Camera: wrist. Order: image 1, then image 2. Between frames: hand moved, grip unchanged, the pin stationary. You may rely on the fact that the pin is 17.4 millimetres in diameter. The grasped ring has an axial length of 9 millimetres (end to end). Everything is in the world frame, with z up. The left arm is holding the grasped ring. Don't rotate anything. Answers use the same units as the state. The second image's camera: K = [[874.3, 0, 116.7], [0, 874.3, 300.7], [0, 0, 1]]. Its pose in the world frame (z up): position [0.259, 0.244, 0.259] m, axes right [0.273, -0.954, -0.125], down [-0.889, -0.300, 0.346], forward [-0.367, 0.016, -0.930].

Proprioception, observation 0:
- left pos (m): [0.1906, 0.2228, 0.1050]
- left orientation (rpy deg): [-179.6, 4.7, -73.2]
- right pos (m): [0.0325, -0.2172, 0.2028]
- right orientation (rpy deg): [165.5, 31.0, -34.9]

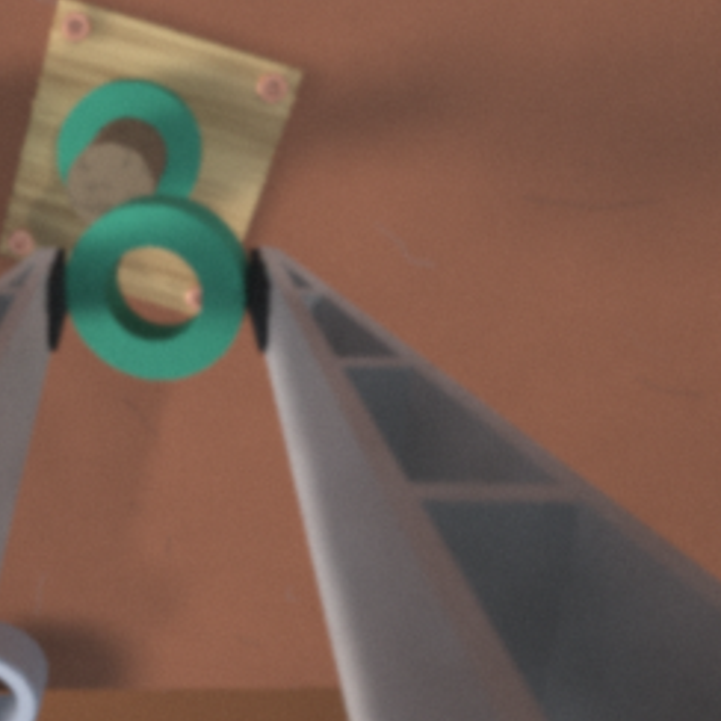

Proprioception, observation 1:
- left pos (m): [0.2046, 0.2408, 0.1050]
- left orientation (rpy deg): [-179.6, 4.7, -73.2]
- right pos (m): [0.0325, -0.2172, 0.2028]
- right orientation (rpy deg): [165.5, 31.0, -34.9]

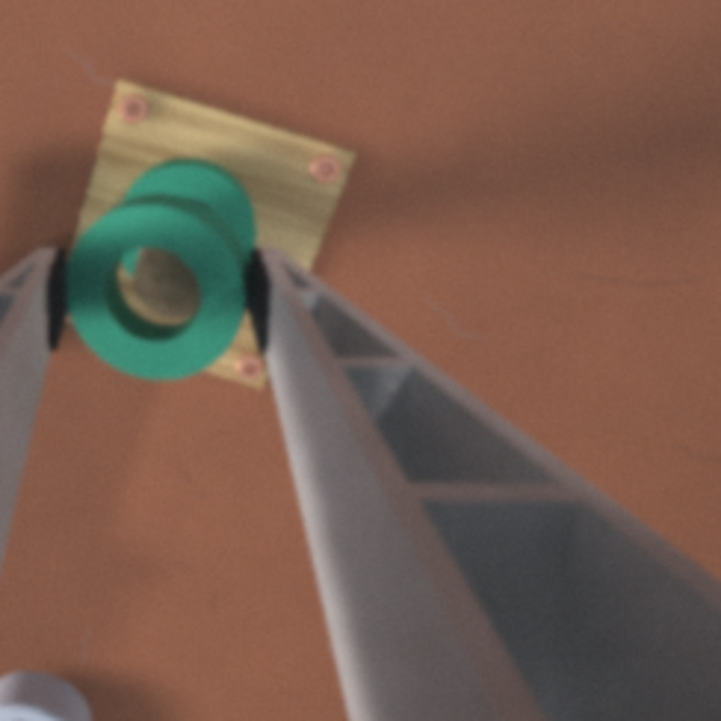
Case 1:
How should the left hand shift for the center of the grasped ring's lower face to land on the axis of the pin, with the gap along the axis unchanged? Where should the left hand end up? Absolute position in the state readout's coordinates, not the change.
[0.2021, 0.2382, 0.1050]
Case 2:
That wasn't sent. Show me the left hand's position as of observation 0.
[0.1906, 0.2228, 0.1050]
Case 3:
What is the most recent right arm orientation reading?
[165.5, 31.0, -34.9]
